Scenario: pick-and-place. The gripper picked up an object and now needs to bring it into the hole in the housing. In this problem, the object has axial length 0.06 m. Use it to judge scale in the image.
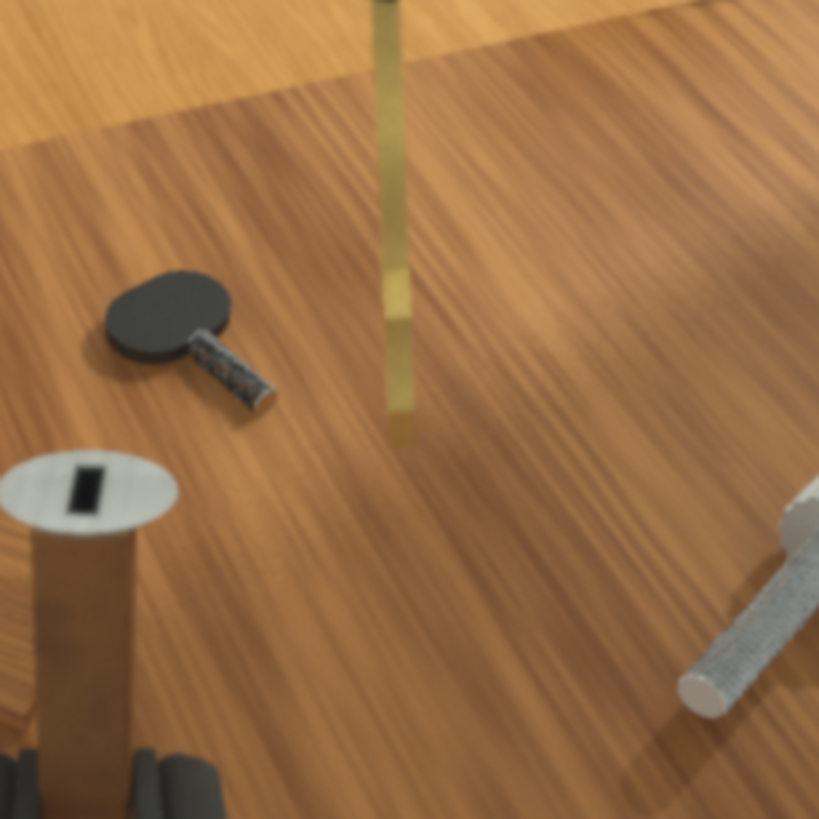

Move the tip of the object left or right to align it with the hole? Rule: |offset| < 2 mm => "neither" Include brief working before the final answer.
Leading end at (401, 445), hole at (86, 490)
Gap along the axis ≈ 4.2 mm
Pushed straight in, it lands at (396, 497)
Its miss has a component of 309.9 px right
Scale that way ≈ 13.32 px/mm
Offset = 309.9 / 13.32 = 23.3 mm
Answer: Left
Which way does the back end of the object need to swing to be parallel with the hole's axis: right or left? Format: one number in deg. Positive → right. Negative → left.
+6
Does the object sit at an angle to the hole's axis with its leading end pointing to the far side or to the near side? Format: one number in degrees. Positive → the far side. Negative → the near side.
-16
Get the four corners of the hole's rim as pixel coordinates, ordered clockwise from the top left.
(76, 465), (106, 466), (97, 516), (65, 515)
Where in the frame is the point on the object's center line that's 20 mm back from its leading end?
(391, 167)
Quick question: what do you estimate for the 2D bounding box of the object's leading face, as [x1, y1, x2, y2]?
[388, 442, 415, 449]
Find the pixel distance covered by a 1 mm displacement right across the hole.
13.1
